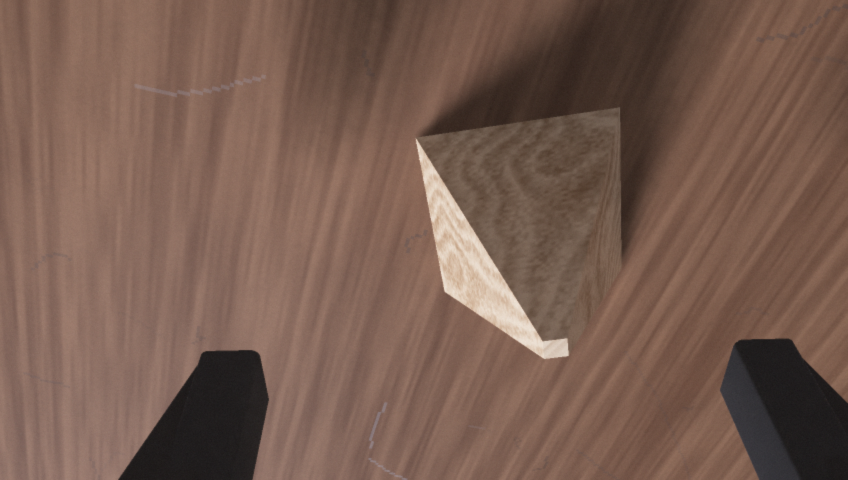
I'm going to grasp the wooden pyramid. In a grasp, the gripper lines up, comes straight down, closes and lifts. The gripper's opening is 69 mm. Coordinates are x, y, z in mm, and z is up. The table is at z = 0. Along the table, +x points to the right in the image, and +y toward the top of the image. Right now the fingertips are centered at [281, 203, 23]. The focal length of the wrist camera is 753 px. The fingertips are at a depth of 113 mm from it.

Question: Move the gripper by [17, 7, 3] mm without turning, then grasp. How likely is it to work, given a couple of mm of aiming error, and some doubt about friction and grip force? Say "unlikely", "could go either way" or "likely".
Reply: could go either way
